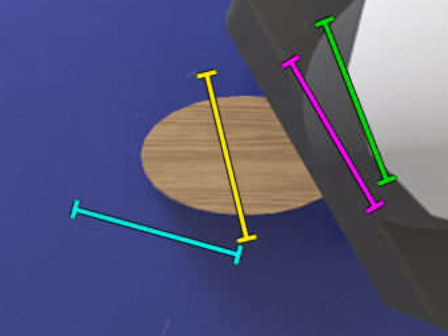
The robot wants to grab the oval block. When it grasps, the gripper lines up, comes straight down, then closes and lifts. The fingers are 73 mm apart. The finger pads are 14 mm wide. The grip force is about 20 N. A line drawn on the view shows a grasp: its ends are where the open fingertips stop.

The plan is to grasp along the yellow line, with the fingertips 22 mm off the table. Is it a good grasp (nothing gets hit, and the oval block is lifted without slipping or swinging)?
Yes
